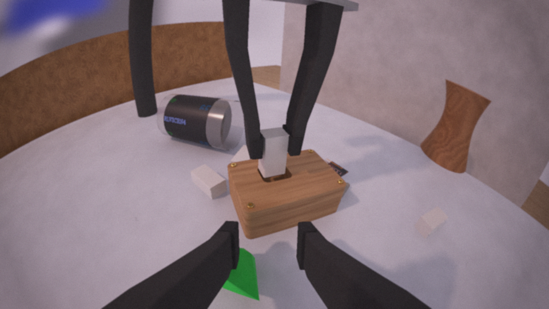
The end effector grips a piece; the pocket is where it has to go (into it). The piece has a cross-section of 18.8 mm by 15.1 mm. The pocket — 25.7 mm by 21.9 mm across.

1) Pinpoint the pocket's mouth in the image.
(274, 172)

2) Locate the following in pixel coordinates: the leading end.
(271, 170)

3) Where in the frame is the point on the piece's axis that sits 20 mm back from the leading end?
(272, 150)

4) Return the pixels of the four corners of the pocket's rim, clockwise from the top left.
(255, 167), (283, 162), (293, 177), (264, 183)

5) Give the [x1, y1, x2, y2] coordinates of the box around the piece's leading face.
[257, 163, 285, 178]

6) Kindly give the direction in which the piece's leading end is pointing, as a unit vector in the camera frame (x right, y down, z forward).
[-0.05, 0.83, 0.55]

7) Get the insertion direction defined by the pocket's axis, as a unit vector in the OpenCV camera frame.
[-0.05, 0.83, 0.55]

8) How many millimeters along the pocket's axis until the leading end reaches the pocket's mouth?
2 mm

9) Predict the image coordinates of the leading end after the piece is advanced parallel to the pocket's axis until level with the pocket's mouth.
(271, 172)

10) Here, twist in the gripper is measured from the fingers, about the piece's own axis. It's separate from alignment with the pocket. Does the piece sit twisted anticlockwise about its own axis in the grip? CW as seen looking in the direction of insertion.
Yes

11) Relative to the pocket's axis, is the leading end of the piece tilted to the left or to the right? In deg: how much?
0°

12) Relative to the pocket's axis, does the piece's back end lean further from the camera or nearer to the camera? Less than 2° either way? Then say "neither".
neither

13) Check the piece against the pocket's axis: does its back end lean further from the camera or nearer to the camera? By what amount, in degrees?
0°

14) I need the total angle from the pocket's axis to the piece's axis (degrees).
0°
